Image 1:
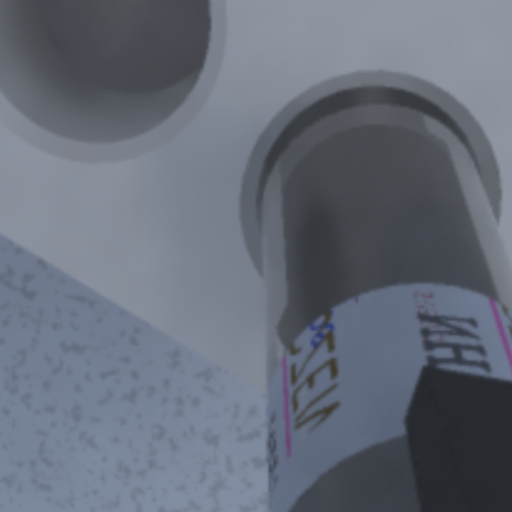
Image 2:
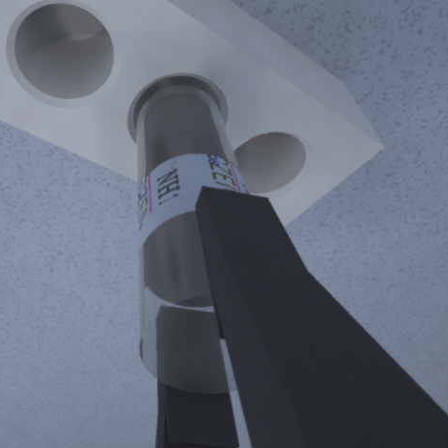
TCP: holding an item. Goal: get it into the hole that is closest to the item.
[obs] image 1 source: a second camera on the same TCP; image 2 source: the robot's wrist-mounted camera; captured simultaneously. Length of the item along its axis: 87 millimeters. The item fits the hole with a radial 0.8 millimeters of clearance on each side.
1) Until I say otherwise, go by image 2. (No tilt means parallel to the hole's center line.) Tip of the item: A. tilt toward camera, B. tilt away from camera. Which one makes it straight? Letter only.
A
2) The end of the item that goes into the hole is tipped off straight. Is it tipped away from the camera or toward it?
away
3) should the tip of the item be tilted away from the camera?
no
